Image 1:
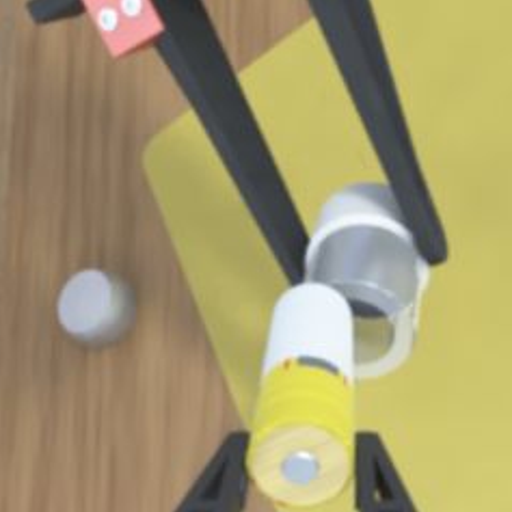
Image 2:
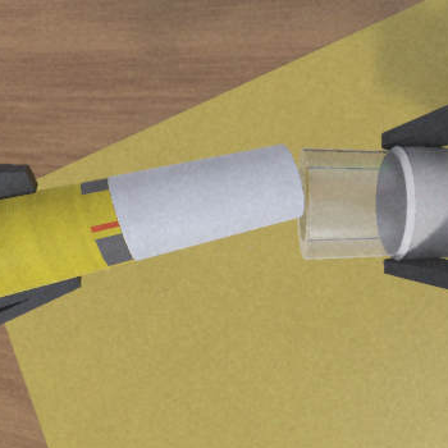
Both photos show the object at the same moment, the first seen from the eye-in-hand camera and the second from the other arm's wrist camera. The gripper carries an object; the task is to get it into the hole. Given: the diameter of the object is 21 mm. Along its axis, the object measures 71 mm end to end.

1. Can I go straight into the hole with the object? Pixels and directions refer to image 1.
No. Tilt the object's rear end 5° left and 16° to the far side, pivoting on its tip. Shift the object 11.5 mm right and 4.1 mm to the far side. Then slide it straight in.
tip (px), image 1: [312, 320]
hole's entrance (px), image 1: [353, 333]
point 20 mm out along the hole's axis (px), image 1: [342, 381]
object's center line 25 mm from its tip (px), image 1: [309, 362]
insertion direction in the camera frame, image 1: [0.14, -0.72, 0.68]
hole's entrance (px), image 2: [302, 204]
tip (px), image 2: [291, 180]
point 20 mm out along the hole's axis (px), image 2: [233, 204]
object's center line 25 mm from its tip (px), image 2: [199, 202]
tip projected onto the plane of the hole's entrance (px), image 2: [305, 181]
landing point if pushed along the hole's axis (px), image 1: [314, 311]

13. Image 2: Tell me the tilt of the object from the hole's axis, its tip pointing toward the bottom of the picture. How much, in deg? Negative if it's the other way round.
-13
